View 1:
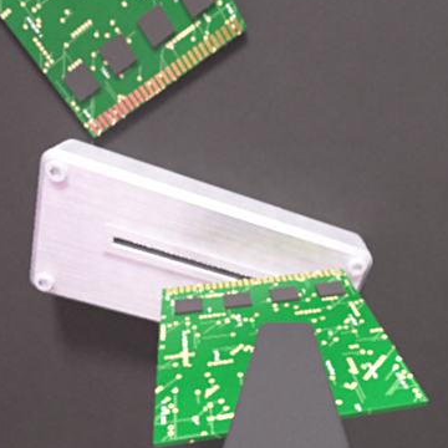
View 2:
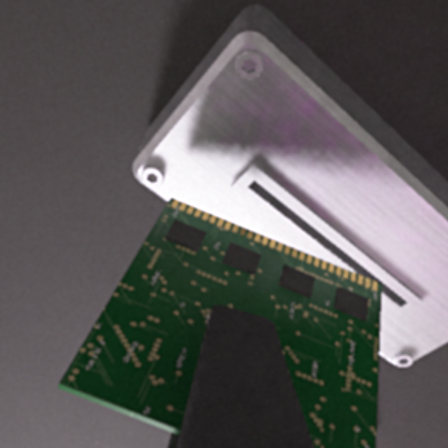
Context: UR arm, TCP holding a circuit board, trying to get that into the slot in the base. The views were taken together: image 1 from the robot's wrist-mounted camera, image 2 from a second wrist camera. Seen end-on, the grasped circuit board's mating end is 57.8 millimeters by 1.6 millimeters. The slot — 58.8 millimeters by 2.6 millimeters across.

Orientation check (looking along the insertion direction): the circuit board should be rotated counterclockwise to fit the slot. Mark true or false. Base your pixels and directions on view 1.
False
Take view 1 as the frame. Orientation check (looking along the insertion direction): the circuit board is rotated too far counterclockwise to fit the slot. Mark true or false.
True
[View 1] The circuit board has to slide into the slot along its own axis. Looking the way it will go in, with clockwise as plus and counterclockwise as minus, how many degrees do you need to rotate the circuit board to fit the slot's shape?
+21.5°
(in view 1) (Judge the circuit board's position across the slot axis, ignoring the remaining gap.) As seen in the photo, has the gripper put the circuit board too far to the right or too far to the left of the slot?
It has put it too far to the right.
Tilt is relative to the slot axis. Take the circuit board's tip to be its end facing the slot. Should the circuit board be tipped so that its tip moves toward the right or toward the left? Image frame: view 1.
Its tip should move toward the right.
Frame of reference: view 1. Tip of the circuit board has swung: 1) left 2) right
1
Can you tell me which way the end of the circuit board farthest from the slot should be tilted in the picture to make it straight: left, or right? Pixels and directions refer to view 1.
Left
